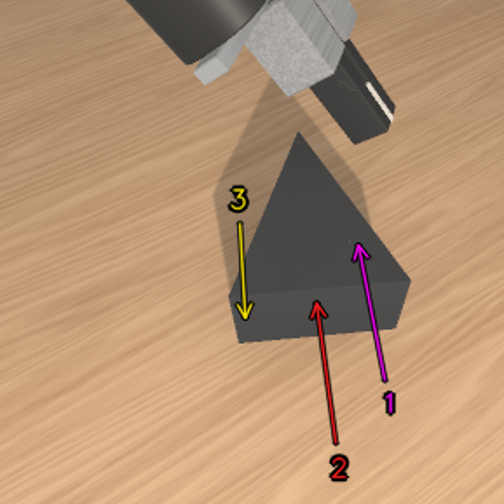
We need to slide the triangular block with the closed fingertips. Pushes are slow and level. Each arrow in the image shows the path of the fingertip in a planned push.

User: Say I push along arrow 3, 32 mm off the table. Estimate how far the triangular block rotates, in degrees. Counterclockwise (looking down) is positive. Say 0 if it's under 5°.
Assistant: 15
